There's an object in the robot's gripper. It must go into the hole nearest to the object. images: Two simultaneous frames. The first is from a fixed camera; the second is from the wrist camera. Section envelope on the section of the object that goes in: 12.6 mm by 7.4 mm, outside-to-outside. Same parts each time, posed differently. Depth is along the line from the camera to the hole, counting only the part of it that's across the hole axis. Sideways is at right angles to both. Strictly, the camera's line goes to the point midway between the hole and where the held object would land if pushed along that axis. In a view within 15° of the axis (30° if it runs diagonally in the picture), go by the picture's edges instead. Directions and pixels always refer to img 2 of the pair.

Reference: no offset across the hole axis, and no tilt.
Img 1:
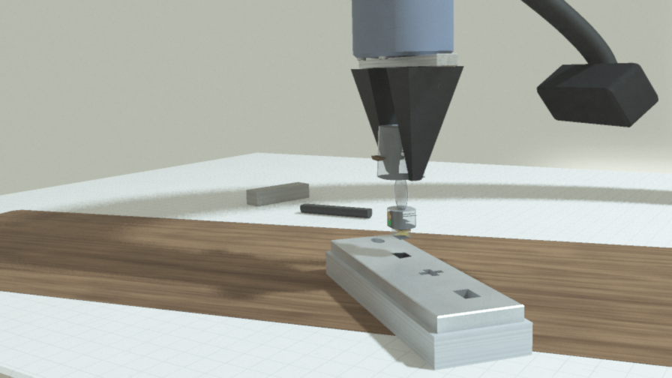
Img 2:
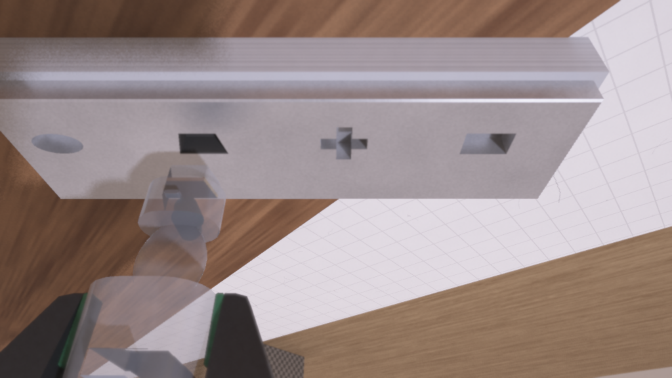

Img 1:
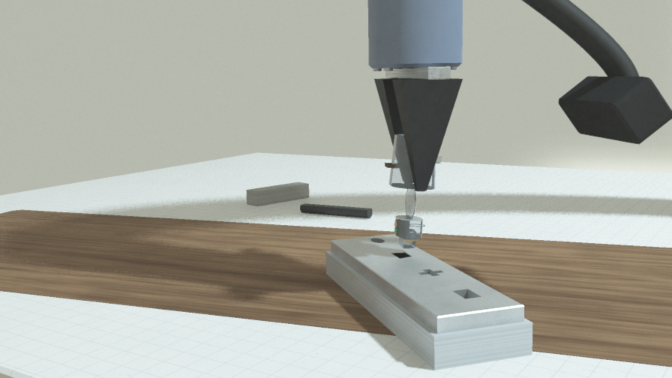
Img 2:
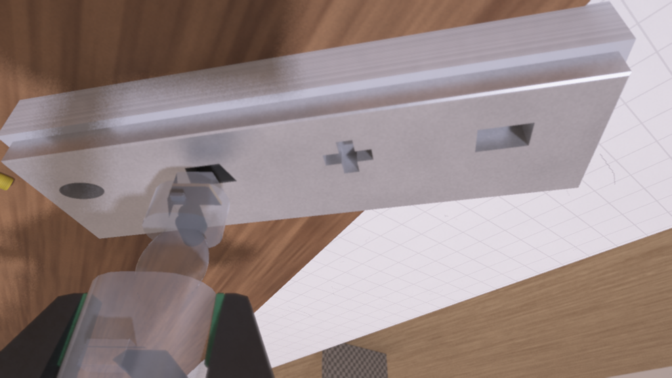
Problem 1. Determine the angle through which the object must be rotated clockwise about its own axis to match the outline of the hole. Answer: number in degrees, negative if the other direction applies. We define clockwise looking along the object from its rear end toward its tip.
-11

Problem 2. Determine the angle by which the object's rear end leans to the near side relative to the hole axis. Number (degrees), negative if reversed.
4

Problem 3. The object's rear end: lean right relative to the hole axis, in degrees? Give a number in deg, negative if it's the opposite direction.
-3

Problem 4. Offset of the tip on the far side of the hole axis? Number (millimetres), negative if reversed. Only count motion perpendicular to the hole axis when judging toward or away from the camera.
-3
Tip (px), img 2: [198, 181]
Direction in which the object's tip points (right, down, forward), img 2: [0.02, -0.75, 0.66]
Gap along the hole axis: 5 mm

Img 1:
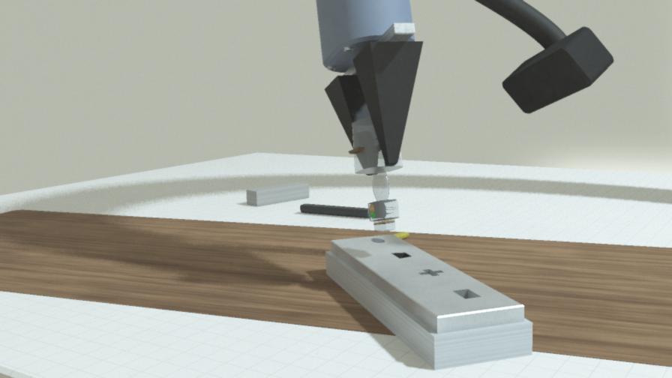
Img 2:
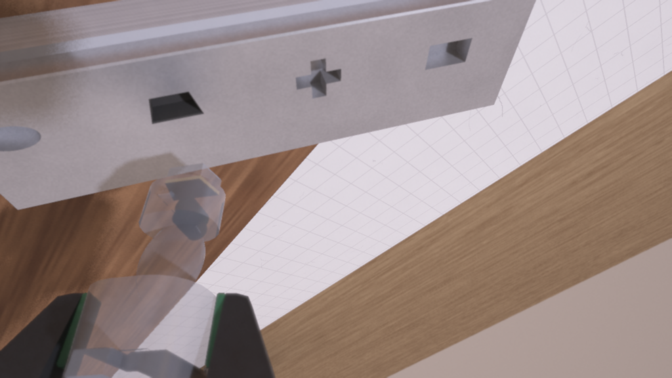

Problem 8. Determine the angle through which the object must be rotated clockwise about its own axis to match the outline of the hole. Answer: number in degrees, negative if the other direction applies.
12

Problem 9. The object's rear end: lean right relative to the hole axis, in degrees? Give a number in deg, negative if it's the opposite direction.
-16

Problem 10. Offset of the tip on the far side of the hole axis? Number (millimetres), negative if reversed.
9
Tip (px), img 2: [193, 173]
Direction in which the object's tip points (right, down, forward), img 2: [0.00, -0.80, 0.60]
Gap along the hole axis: 15 mm
